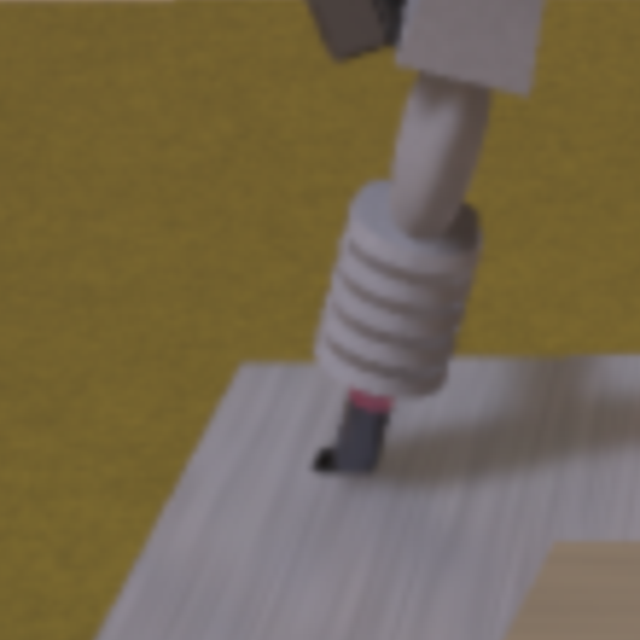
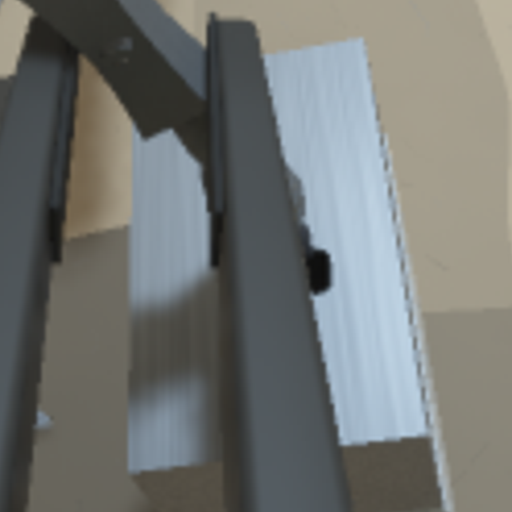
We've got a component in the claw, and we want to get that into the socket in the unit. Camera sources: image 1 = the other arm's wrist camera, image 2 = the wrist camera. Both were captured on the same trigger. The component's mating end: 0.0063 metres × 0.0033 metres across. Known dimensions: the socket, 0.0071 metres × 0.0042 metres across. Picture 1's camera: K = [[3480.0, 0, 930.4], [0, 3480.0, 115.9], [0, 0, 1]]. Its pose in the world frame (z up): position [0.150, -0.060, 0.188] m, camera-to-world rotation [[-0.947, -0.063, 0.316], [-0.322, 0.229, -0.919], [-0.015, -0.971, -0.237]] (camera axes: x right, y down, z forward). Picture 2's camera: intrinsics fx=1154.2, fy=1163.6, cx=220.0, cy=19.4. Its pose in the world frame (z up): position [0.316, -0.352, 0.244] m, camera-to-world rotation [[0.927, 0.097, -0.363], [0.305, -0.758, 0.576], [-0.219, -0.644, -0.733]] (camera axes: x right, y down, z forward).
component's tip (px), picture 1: (355, 454)
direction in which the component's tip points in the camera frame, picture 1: [-0.29, 0.89, 0.35]
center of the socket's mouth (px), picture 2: (317, 271)
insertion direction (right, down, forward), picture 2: [0.22, 0.64, 0.73]

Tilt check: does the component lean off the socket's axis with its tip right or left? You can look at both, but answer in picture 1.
left
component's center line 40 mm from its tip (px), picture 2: (148, 60)

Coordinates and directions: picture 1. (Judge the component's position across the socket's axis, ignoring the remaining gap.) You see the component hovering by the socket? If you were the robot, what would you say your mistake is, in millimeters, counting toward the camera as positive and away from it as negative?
+4 mm

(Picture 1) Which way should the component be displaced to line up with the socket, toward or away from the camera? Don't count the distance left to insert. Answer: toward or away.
away
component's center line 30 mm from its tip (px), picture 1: (452, 95)

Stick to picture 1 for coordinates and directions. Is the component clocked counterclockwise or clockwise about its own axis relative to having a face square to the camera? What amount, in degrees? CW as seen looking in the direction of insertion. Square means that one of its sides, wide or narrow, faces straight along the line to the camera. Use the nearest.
Unclear from this view: probably between 23° clockwise and 10° counterclockwise. A closer look or another angle would help.
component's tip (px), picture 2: (302, 244)
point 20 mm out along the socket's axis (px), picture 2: (292, 193)
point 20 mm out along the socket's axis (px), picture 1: (326, 203)
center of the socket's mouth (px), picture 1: (341, 459)

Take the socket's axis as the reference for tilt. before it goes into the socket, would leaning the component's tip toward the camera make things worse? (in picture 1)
no

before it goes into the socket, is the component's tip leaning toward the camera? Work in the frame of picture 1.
no
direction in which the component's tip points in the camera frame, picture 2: [0.50, 0.66, 0.56]
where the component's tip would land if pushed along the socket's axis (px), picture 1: (356, 474)
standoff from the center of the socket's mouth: 2 mm

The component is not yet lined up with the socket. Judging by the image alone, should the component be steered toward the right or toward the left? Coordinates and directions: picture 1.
Toward the left

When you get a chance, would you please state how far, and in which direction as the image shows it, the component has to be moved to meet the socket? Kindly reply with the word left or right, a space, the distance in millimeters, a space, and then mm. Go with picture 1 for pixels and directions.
left 1 mm
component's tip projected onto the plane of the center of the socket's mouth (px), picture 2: (303, 249)

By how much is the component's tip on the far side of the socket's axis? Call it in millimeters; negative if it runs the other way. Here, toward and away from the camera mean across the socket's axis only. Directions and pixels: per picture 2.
4

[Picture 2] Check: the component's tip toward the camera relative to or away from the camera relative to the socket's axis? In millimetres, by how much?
away, 4 mm
